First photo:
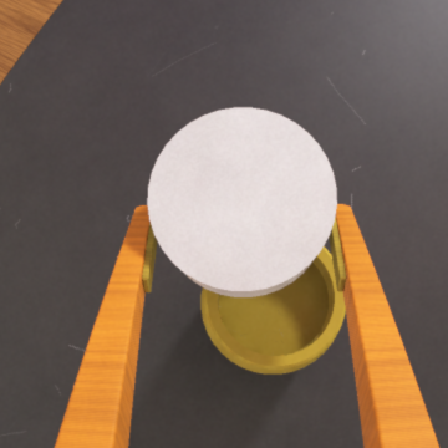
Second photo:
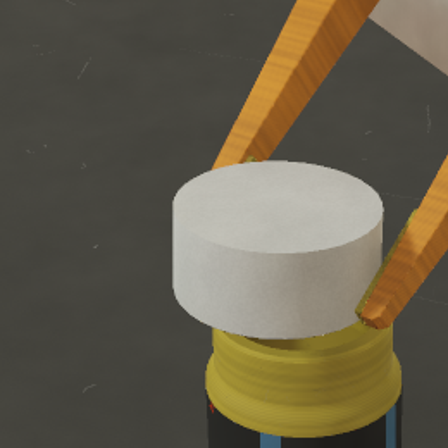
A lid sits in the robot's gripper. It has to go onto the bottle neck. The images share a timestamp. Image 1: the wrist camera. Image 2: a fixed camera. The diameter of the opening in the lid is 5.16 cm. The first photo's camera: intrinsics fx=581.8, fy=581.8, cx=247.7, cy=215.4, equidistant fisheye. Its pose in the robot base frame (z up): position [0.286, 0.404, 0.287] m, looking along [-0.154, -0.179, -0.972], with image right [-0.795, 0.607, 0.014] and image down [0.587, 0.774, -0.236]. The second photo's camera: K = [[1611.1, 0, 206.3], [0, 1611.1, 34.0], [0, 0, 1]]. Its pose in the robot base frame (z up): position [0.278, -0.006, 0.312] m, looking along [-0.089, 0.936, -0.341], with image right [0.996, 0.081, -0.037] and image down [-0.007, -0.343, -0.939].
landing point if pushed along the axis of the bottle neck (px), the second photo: (278, 362)

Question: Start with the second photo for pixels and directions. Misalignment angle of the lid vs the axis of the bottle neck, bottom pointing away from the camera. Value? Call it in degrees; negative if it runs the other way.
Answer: 0
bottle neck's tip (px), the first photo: (276, 297)
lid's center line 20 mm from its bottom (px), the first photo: (242, 199)

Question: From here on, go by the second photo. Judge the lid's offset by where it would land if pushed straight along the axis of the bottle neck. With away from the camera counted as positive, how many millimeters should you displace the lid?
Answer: 26.5 mm
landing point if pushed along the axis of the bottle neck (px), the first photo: (243, 229)
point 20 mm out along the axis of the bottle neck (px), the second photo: (300, 248)
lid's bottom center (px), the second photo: (276, 286)
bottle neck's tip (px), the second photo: (302, 312)
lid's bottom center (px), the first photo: (243, 213)
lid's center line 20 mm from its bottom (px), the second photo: (277, 218)
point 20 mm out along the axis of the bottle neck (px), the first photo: (280, 291)
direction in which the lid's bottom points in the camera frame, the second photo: [0.00, 0.94, 0.34]

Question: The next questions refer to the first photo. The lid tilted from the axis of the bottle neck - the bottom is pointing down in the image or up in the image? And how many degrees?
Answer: up, 1°
